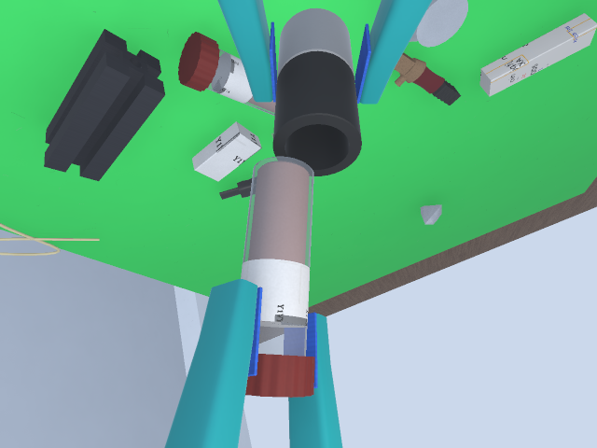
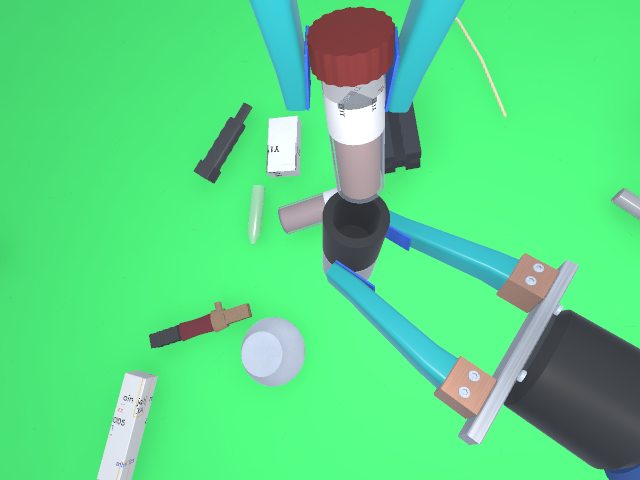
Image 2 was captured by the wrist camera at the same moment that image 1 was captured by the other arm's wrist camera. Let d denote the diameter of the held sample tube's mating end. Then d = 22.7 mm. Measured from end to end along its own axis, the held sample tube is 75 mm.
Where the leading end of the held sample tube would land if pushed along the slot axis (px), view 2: [359, 191]
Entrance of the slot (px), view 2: [356, 216]
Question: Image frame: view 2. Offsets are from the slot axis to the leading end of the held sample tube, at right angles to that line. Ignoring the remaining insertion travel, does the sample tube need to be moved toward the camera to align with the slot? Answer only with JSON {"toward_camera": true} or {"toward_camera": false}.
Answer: {"toward_camera": true}
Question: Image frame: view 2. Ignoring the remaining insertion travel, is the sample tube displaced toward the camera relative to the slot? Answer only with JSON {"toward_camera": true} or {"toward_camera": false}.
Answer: {"toward_camera": false}
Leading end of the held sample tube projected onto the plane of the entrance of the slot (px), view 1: [284, 161]
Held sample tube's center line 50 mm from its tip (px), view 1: [273, 307]
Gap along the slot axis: 4.7 mm
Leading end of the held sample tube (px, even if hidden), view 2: [360, 186]
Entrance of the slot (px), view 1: [317, 148]
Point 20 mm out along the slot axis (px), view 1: [318, 193]
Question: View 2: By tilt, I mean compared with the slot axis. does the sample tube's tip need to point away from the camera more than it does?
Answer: yes
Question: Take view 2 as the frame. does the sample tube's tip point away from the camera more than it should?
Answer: no
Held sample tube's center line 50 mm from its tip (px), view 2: [354, 97]
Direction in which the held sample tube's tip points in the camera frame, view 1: [0.06, -0.94, 0.35]
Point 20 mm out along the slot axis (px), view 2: [360, 194]
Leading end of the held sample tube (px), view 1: [283, 170]
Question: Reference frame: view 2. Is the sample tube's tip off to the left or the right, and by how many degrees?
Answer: The right, 9°
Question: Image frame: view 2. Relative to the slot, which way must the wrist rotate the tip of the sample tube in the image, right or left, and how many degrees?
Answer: Left, 9 degrees
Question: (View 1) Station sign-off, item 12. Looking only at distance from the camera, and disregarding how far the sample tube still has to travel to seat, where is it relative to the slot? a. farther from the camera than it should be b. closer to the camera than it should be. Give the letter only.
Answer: a
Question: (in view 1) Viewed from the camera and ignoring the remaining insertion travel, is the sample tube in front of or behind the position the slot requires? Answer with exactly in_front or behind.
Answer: behind
